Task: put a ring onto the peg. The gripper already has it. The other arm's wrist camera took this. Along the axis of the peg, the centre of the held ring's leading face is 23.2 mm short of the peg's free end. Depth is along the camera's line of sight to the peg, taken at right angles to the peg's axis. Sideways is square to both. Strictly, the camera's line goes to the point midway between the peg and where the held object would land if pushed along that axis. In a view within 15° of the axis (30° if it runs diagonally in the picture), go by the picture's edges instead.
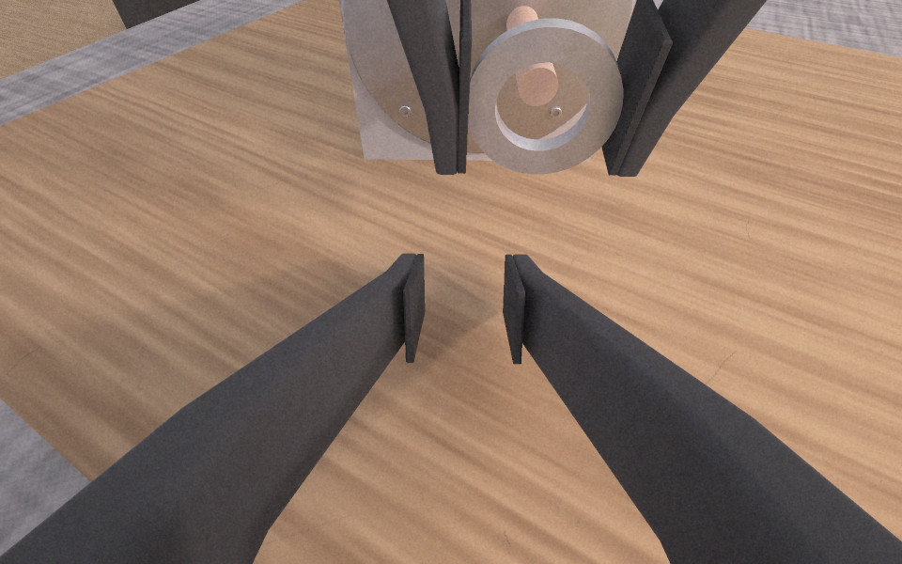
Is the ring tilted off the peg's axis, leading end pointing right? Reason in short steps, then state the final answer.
Leading end at (541, 99)
10 mm back along its center line: (541, 120)
If it were straight, that would be at (547, 120)
The difference has a component of 5.0 px left
At about 4.58 px/mm, that's 5.0 / 4.58 = 1.1 mm
Its tail end leans asin(1.1 / 10) = 6° that way, so its leading end points right
Final answer: yes
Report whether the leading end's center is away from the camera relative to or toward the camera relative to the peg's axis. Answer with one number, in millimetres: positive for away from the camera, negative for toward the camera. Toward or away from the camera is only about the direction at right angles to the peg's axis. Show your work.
Leading end at (541, 99), peg at (538, 87)
Gap along the axis ≈ 23.2 mm
Pushed straight on, it lands at (531, 58)
Its miss has a component of 30.0 px toward the camera
Scale that way ≈ 3.41 px/mm
Offset = 30.0 / 3.41 = 8.8 mm
Final answer: -8.8
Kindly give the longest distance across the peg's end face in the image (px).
42
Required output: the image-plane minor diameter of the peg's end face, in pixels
36
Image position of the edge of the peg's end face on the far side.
(542, 105)
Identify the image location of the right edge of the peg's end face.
(557, 80)
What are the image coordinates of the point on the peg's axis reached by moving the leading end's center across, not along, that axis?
(549, 130)
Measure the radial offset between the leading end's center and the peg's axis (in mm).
8.8
